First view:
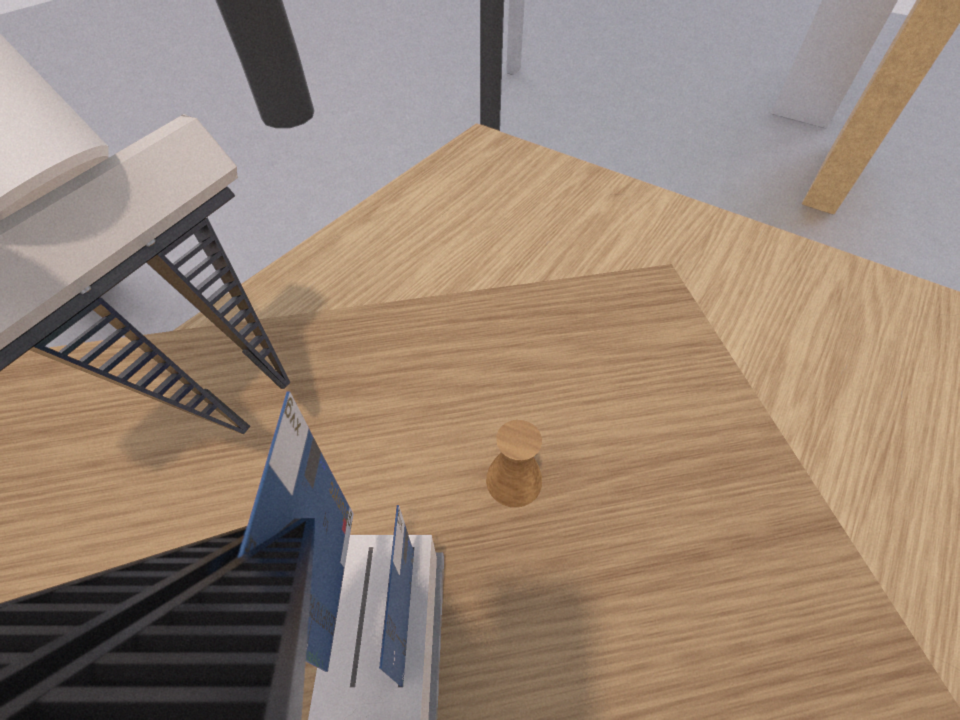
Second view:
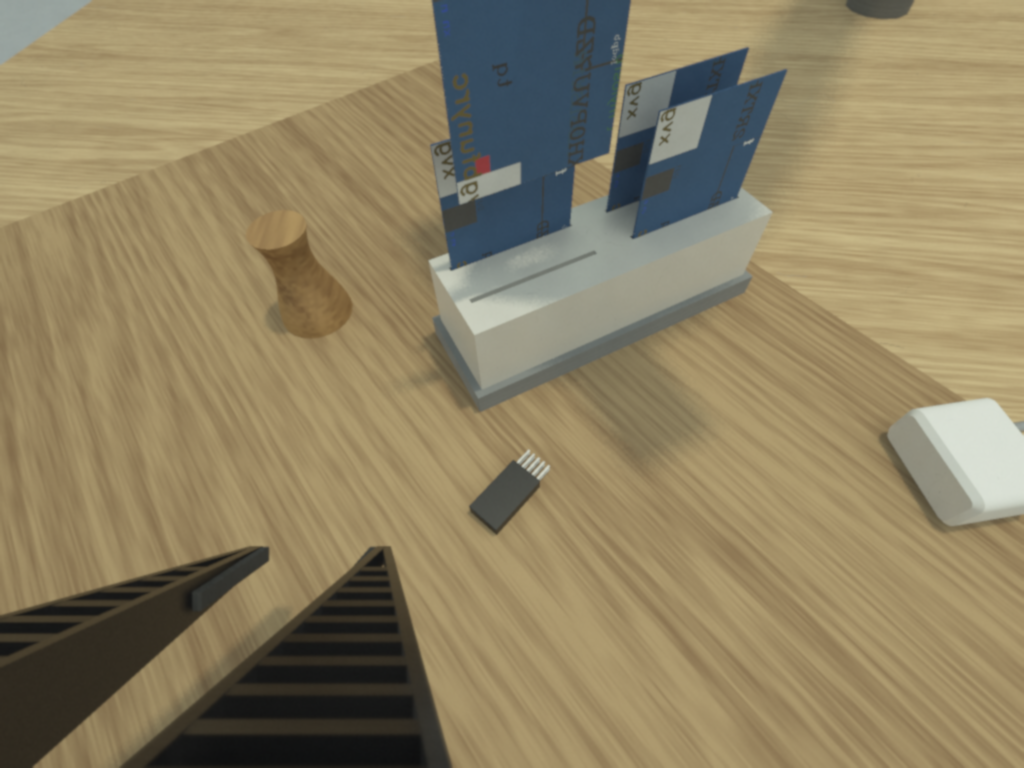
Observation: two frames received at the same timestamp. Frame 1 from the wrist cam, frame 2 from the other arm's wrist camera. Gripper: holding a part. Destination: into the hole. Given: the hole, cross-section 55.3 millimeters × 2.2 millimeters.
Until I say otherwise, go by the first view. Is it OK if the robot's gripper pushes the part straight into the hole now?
Yes. It's lined up and straight, so slide it straight in.
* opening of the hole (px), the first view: (362, 611)
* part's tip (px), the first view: (340, 585)
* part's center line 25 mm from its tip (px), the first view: (324, 565)
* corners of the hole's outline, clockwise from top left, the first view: (368, 547), (373, 547), (355, 687), (349, 687)
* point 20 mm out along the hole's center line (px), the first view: (353, 600)
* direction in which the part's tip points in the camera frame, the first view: [0.00, 0.62, 0.78]
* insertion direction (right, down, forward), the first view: [0.00, 0.62, 0.78]
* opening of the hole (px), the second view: (535, 275)
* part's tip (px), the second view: (536, 177)
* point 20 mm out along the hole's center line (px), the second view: (535, 234)
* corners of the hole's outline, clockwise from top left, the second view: (469, 299), (594, 250), (597, 253), (471, 303)
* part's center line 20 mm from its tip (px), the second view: (537, 114)
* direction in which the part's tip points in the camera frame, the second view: [0.03, 0.56, 0.83]
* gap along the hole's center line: 43 mm
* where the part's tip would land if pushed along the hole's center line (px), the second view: (535, 275)
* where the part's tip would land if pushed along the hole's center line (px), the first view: (362, 611)
